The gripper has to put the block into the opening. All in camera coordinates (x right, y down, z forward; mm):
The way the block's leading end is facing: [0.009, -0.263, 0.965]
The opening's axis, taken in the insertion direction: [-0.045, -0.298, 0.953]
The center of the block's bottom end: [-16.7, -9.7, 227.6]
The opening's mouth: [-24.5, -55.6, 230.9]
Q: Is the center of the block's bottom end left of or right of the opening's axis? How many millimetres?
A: right, 7.0 mm

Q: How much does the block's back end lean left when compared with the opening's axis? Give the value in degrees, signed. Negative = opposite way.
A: 3

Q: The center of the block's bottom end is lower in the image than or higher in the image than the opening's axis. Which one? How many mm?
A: lower, 42.9 mm

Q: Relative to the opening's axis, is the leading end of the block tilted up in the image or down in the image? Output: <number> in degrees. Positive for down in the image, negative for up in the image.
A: 2
